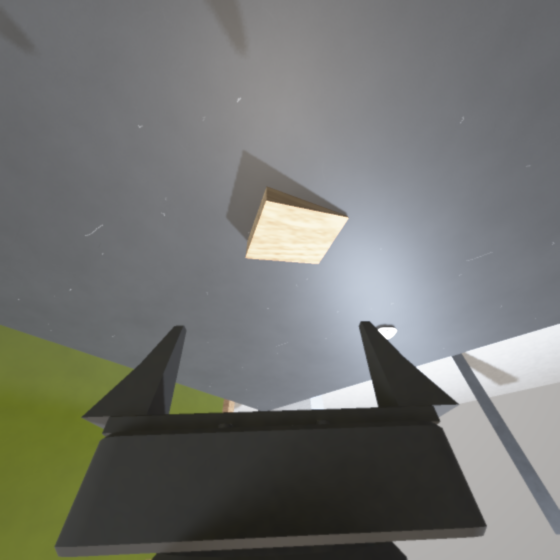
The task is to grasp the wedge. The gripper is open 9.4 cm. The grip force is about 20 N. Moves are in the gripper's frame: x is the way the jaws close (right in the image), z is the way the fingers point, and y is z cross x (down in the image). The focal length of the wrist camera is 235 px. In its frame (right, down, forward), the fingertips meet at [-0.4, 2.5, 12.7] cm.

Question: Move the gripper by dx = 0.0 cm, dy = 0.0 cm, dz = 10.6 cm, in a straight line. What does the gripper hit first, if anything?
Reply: The wedge
